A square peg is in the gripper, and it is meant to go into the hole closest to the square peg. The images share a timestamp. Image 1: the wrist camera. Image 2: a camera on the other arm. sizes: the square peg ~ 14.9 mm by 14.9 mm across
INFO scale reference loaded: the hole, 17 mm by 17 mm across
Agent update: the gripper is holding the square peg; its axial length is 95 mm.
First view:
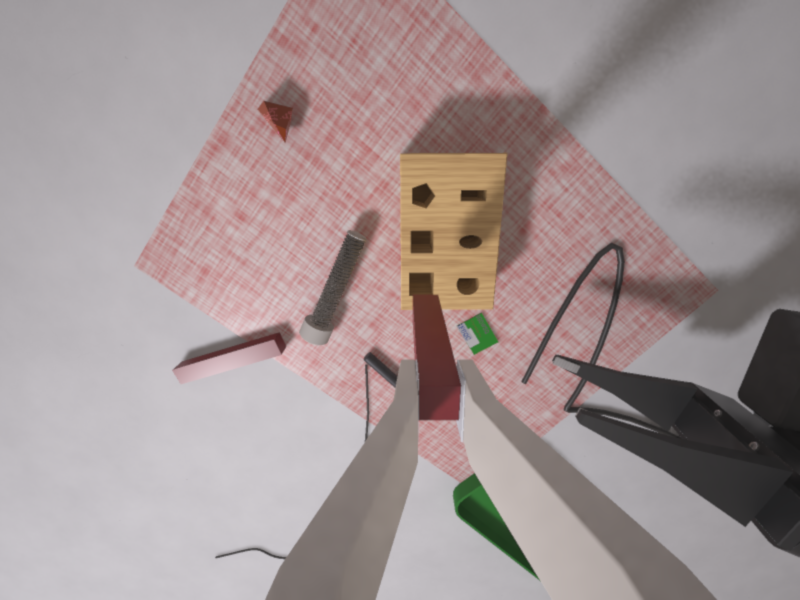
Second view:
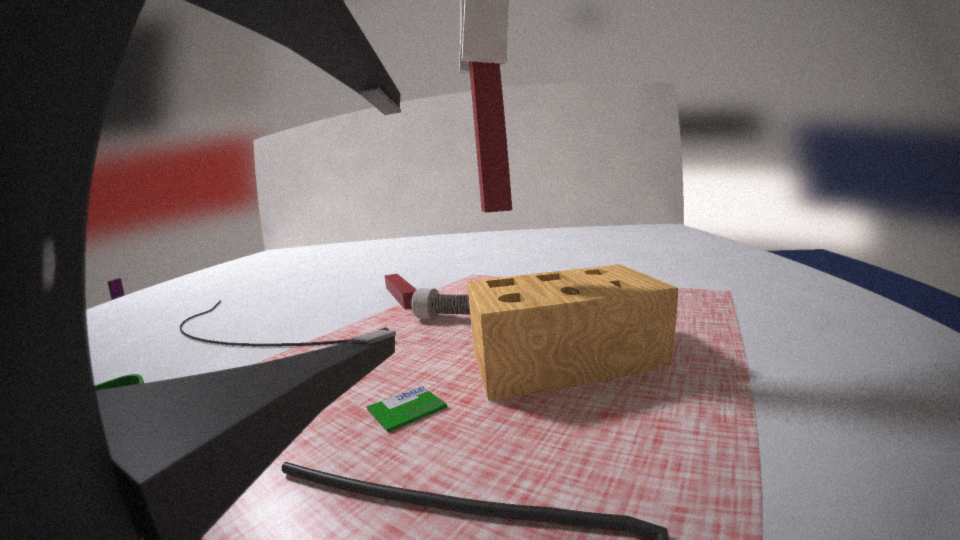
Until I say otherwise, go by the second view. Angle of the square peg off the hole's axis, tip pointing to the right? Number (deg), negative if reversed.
0.1
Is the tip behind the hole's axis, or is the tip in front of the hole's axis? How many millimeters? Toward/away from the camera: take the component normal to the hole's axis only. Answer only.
0.5 mm in front
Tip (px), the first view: (425, 306)
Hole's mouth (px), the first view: (421, 284)
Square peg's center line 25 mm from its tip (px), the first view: (427, 323)
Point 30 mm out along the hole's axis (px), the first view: (423, 299)
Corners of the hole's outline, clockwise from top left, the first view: (409, 272), (434, 272), (433, 296), (409, 296)
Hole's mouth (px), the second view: (502, 282)
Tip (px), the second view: (496, 211)
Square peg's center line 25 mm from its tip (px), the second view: (492, 166)
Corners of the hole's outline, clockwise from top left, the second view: (485, 280), (513, 277), (519, 284), (489, 287)
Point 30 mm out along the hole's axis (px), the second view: (498, 230)
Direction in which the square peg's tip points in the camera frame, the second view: [0.08, 0.97, 0.22]
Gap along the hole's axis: 41.1 mm
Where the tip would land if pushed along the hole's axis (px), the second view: (501, 282)
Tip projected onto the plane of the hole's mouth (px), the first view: (421, 284)
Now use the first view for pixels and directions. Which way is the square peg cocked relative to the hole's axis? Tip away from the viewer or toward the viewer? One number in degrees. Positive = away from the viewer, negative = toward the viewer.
-0.1
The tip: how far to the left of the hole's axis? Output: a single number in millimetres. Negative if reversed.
-0.4
